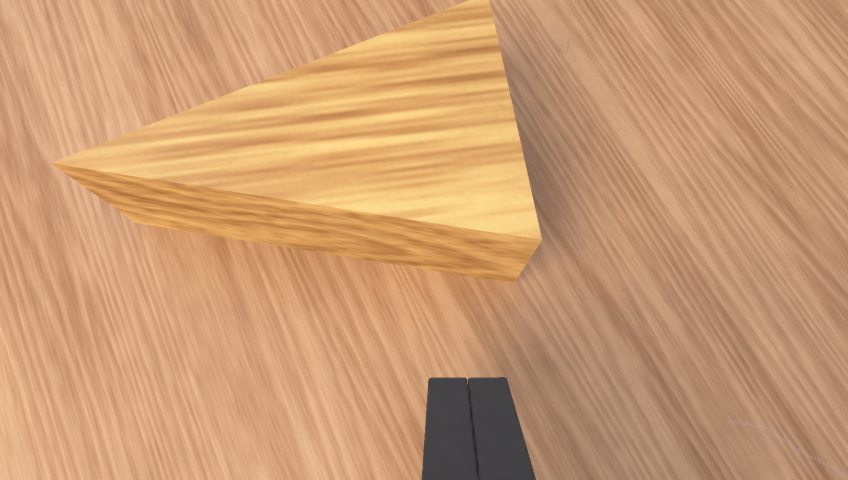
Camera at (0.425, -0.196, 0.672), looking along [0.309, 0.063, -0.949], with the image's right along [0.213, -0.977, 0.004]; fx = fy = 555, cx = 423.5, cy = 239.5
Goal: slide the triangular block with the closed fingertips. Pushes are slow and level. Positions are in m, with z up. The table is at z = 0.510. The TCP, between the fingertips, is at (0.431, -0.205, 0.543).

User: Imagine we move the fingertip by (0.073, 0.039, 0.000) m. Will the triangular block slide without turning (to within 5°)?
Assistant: No

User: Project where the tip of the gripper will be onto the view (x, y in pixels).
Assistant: (376, 96)

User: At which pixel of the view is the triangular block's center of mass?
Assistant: (370, 162)
